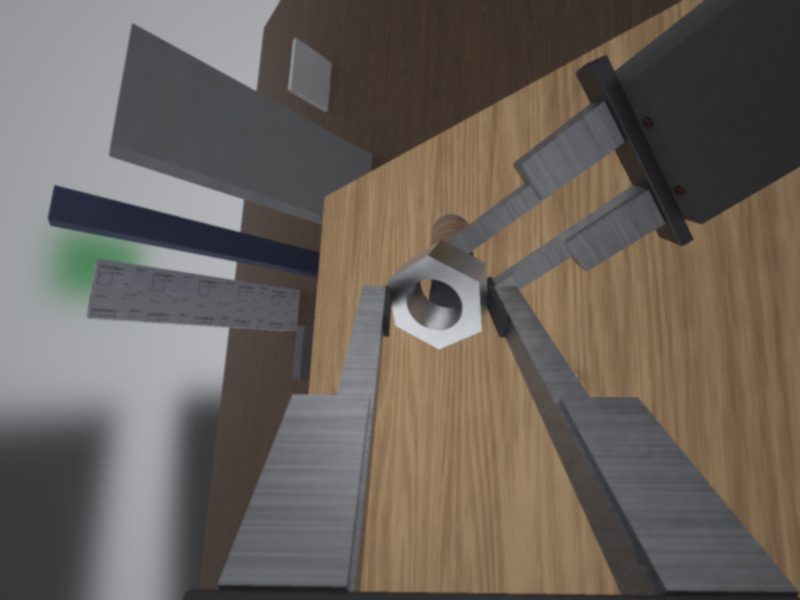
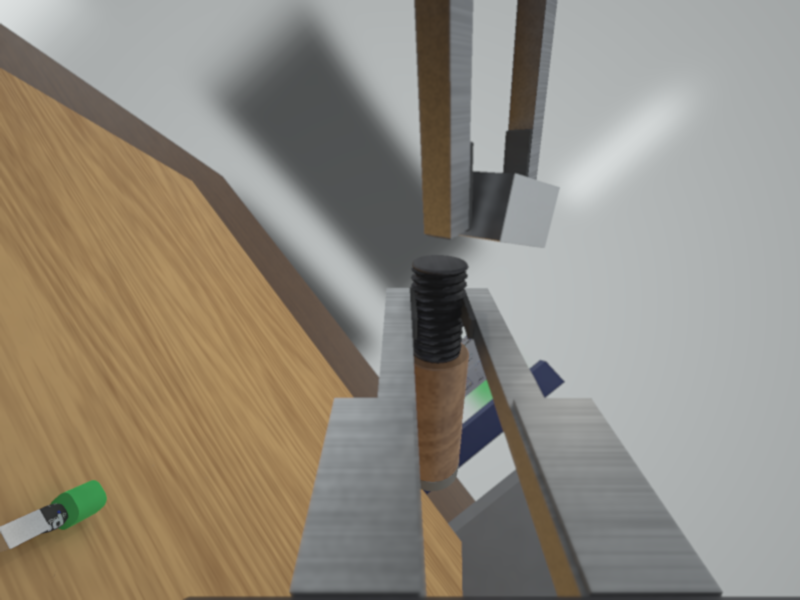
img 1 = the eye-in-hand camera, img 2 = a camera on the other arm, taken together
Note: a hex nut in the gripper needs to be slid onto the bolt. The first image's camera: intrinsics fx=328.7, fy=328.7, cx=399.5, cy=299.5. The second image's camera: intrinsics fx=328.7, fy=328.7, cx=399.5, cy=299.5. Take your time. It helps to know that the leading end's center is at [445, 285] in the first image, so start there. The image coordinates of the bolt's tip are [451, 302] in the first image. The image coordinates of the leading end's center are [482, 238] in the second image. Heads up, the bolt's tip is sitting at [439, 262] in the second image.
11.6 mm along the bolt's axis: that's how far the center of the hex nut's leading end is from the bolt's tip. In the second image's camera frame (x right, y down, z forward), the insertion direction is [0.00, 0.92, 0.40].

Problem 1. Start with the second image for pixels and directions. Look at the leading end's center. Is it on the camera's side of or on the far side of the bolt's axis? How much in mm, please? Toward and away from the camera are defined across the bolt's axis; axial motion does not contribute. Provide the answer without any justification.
Camera's side, 4.2 mm
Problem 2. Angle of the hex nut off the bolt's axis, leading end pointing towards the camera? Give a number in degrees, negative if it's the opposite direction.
11
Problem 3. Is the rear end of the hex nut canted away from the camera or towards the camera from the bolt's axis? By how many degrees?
Away, 11 degrees
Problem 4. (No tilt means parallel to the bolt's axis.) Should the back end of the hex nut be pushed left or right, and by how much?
Left, 7°
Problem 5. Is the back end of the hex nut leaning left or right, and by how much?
Right, 7°
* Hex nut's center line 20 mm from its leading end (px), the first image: [433, 305]
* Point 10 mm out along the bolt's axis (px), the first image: [451, 312]
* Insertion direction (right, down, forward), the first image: [0.13, -0.49, 0.86]
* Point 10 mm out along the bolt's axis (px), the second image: [441, 238]
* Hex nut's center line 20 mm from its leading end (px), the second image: [493, 183]
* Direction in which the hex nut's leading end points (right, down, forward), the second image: [-0.15, 0.96, 0.23]
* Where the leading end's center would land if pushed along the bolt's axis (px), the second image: [479, 267]
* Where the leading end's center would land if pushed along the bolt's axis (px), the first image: [445, 274]
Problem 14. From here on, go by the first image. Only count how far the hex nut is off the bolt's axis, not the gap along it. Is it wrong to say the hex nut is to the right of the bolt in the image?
Yes
